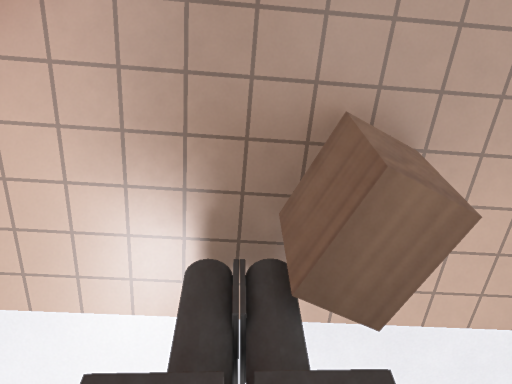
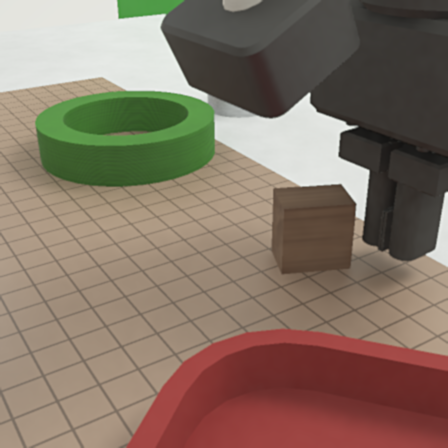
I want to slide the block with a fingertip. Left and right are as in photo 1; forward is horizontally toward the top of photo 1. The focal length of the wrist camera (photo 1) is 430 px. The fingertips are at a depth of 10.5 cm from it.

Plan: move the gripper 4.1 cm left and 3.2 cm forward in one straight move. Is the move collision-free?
Yes

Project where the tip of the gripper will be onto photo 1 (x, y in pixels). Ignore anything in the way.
(37, 180)

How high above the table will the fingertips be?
1.1 cm
